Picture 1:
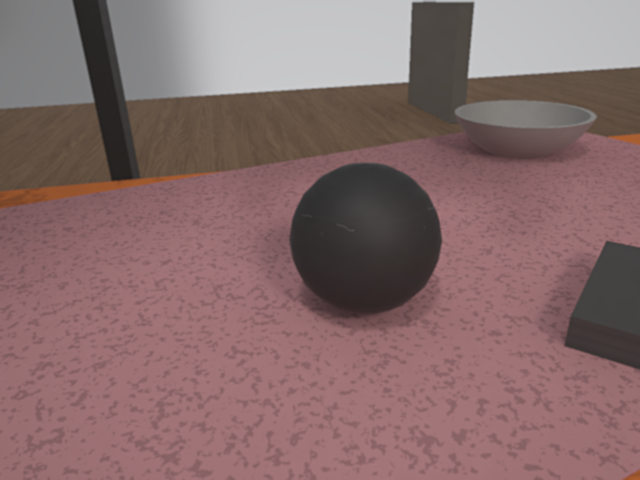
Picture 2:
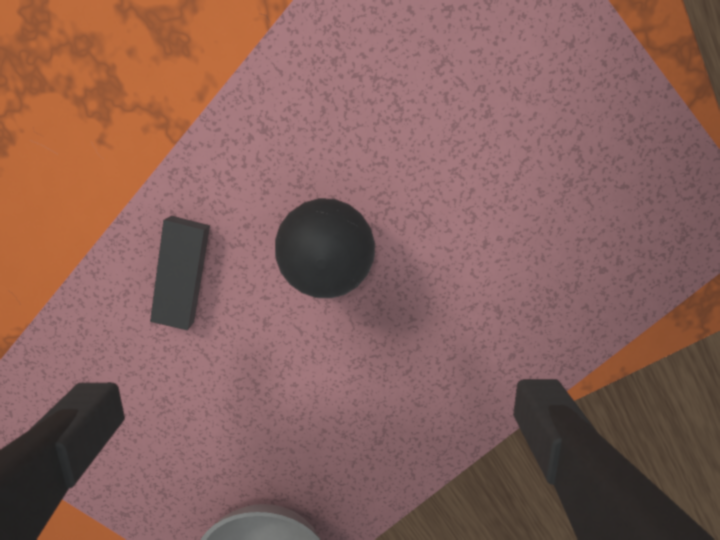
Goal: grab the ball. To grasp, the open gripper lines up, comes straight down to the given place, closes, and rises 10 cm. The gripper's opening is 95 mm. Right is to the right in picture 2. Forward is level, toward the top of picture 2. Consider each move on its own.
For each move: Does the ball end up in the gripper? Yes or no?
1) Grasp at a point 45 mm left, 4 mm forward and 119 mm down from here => No
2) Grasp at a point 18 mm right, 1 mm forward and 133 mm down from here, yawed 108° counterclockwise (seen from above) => No
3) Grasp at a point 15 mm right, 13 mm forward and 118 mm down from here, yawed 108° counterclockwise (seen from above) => No
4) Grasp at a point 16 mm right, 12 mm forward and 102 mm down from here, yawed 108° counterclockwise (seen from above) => No
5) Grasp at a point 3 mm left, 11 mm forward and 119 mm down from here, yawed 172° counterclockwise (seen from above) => Yes
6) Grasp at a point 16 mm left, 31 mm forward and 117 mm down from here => No
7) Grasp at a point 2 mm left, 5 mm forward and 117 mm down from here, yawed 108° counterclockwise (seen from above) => Yes
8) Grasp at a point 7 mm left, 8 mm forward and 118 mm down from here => Yes
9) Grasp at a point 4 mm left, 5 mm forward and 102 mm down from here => No
